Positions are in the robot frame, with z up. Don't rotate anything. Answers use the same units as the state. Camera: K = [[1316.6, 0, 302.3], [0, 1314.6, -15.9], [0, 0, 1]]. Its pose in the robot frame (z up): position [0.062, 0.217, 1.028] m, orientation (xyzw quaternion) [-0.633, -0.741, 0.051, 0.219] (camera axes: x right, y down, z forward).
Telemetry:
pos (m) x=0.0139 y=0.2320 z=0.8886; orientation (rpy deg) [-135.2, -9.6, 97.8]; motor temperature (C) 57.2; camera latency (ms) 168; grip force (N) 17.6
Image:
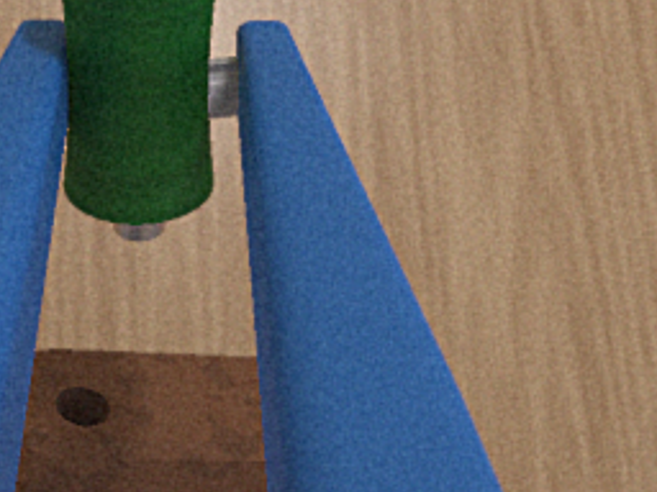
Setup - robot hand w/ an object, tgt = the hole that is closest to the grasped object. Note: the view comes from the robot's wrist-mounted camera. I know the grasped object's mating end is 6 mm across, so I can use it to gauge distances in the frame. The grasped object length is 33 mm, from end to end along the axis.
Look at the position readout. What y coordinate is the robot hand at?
0.2320 m

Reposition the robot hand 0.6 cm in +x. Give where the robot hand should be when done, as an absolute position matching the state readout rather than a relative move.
x=0.0199 y=0.2320 z=0.8886

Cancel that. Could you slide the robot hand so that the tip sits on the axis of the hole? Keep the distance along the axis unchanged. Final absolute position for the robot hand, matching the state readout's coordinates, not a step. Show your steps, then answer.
Now at x=0.0139 y=0.2320 z=0.8886
Move by x=-0.0019 y=0.0001 z=-0.0019
x: 0.0139 - 0.0019 = 0.0120
y: 0.2320 + 0.0001 = 0.2321
z: 0.8886 - 0.0019 = 0.8867
Answer: x=0.0120 y=0.2321 z=0.8867
